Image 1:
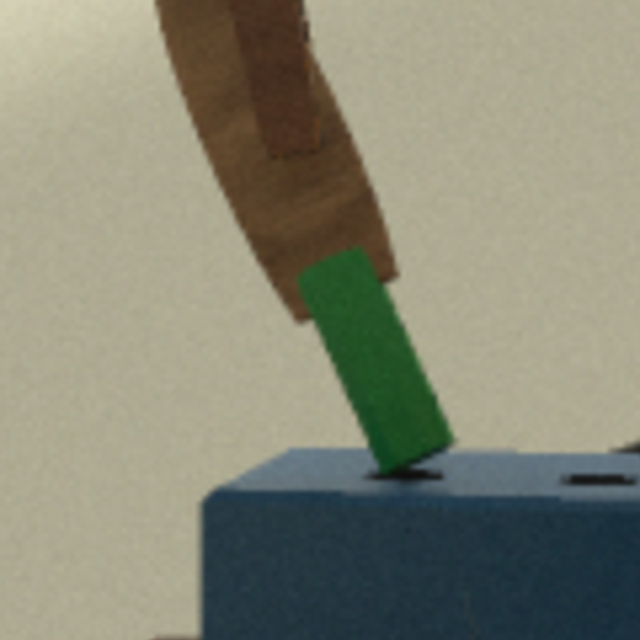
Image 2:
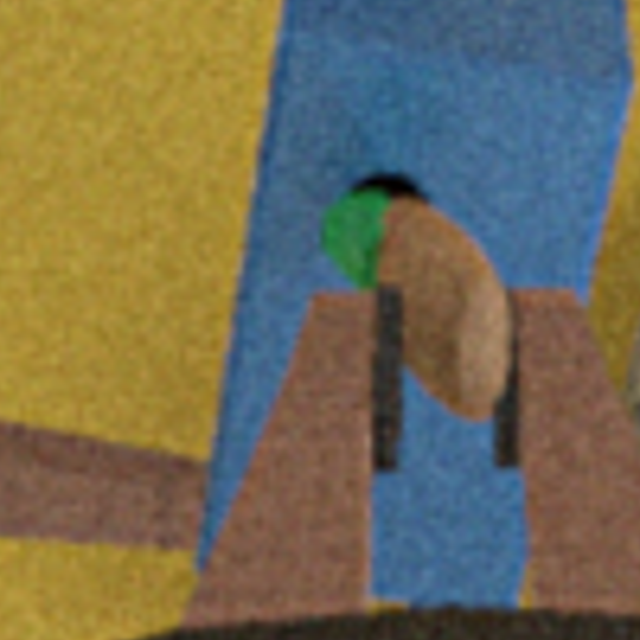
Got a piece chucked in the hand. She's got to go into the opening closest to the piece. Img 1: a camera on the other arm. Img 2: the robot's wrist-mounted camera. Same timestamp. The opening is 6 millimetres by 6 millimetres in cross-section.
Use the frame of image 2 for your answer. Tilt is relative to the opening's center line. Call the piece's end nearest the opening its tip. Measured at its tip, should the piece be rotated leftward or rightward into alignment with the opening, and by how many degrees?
Rightward, 11°
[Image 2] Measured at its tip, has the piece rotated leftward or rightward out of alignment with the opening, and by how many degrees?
Leftward, 11°
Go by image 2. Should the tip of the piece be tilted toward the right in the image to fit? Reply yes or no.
yes
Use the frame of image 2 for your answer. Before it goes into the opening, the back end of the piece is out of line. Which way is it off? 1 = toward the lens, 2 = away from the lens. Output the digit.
1
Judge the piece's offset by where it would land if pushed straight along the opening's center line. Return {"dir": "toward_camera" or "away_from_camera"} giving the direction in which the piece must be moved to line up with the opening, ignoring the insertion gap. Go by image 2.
{"dir": "toward_camera"}
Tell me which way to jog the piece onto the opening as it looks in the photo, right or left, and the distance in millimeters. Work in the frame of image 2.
Right, 2 millimeters
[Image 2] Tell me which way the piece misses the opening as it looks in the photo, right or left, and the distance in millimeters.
Left, 2 millimeters
